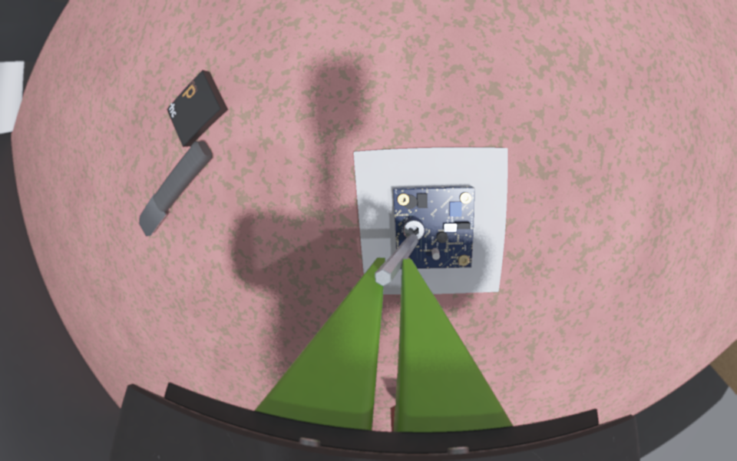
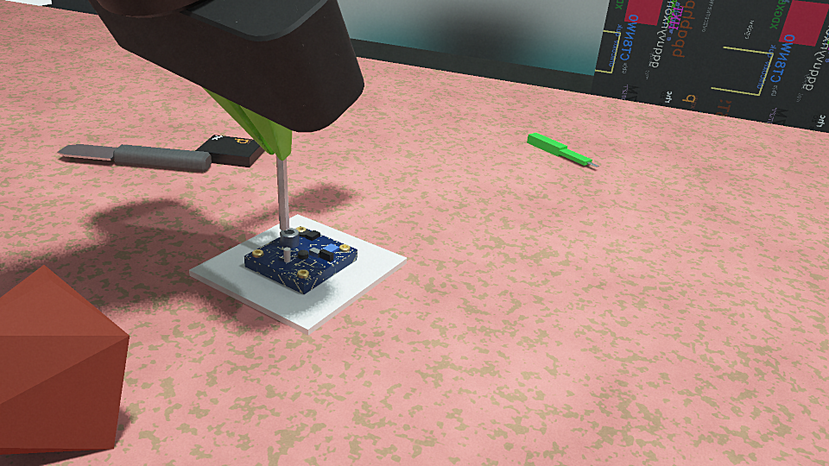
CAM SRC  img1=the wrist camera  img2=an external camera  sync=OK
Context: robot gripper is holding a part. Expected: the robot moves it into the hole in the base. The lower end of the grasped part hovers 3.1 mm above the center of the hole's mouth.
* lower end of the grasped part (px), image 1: (413, 239)
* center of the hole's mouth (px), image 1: (413, 230)
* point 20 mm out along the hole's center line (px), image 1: (414, 243)
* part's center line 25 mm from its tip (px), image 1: (404, 249)
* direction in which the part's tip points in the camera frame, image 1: [0.29, -0.18, 0.94]
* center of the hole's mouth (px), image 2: (289, 231)
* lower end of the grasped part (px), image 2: (284, 229)
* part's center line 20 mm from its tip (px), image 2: (283, 196)
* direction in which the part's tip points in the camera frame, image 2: [-0.02, 0.95, 0.30]
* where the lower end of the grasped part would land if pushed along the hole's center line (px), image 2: (284, 234)
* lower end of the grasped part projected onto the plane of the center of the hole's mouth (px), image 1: (413, 237)
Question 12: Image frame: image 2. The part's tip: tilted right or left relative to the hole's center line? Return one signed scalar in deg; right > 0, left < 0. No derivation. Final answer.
1
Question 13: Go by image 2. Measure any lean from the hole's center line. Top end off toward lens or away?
away
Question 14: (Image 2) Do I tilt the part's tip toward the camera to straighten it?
No.
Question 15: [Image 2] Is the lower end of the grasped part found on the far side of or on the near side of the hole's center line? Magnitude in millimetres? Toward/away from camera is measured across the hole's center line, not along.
near side, 2 mm
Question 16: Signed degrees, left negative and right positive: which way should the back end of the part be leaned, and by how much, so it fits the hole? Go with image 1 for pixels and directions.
+9°
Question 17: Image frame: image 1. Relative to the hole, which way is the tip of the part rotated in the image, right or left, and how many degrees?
Right, 9 degrees
